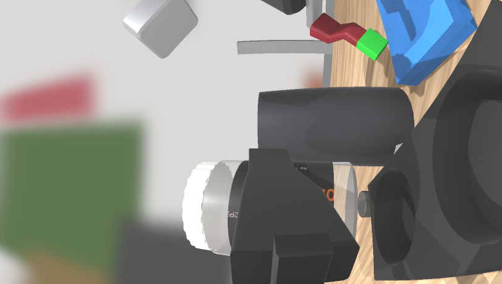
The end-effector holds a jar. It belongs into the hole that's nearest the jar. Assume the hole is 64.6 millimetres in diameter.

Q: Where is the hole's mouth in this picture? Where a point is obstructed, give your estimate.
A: [391, 216]
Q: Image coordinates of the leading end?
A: [350, 213]
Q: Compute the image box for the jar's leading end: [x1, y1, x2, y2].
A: [344, 165, 357, 261]
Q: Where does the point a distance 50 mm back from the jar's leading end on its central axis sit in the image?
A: [268, 210]
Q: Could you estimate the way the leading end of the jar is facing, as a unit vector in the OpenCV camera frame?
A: [0.96, 0.01, -0.26]
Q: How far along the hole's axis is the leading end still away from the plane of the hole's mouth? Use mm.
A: 31.6 mm
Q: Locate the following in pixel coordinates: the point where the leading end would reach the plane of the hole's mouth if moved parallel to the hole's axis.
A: [396, 210]
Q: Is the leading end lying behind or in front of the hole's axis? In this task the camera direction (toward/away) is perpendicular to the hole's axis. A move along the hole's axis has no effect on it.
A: In front
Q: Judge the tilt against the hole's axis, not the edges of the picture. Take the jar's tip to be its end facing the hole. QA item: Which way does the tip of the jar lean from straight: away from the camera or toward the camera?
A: The tip leans 8° toward the camera.
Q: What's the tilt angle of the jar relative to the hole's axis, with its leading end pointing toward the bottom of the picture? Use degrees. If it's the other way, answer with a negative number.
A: +3
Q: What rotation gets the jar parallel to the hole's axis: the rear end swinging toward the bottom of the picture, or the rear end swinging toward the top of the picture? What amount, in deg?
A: Down, 3 degrees
